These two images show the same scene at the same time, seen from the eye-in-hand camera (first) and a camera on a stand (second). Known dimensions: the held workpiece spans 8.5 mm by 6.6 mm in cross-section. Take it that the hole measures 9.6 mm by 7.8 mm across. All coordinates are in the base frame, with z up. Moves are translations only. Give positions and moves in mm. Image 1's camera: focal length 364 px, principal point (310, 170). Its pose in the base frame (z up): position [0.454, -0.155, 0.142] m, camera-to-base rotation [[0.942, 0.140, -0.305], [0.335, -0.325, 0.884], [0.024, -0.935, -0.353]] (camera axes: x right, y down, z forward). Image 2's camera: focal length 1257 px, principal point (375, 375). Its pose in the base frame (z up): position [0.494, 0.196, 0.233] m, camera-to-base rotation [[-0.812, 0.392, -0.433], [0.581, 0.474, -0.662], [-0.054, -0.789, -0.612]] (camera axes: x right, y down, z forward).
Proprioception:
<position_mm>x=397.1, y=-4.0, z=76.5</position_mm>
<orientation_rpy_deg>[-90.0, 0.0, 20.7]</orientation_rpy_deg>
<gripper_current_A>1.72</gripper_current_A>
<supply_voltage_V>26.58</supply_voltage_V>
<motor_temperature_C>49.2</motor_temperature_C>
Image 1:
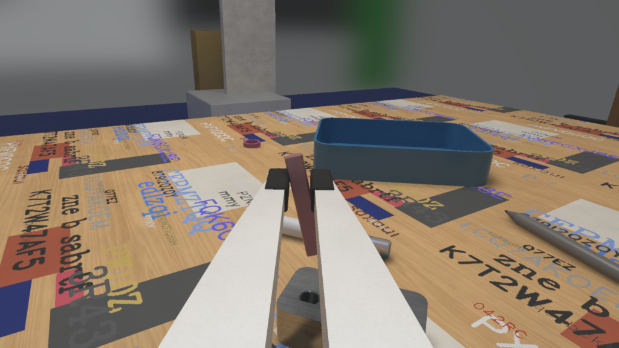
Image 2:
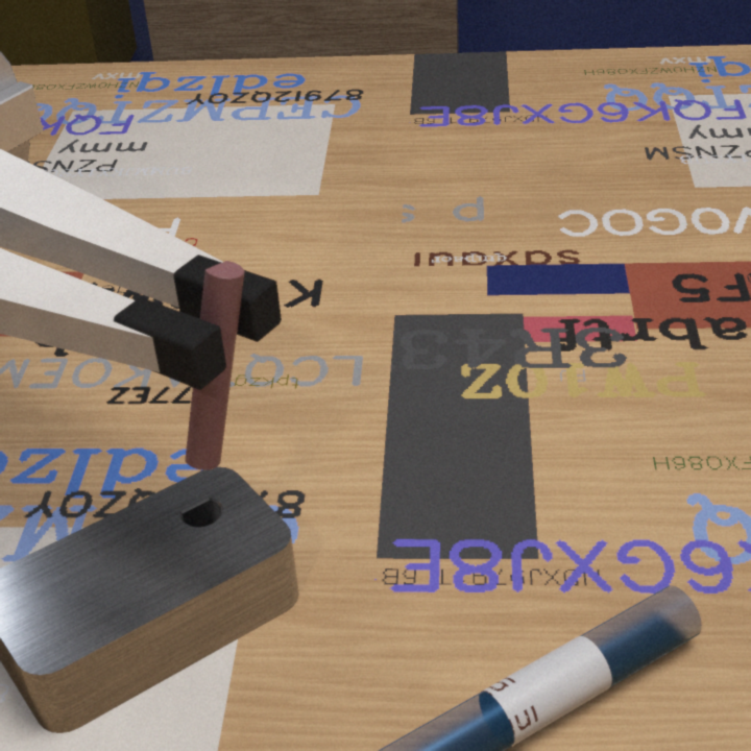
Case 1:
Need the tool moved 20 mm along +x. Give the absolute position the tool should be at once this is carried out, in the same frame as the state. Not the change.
x=417.1, y=-4.0, z=76.5
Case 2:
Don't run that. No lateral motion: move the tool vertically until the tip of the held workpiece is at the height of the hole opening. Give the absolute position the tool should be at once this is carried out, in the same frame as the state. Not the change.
x=397.1, y=-4.0, z=54.9
